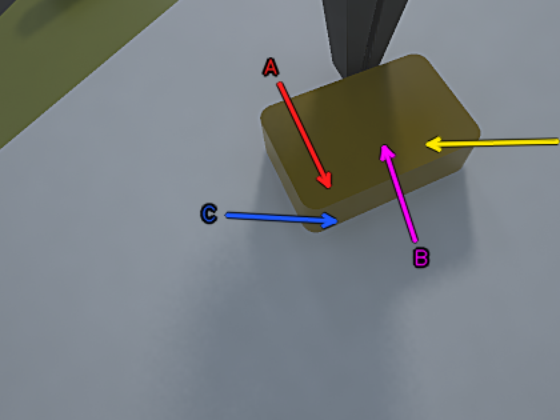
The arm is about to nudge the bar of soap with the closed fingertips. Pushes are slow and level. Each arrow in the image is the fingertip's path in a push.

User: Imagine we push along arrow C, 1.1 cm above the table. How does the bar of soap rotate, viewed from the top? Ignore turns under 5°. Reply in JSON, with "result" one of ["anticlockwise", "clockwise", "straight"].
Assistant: {"result": "anticlockwise"}
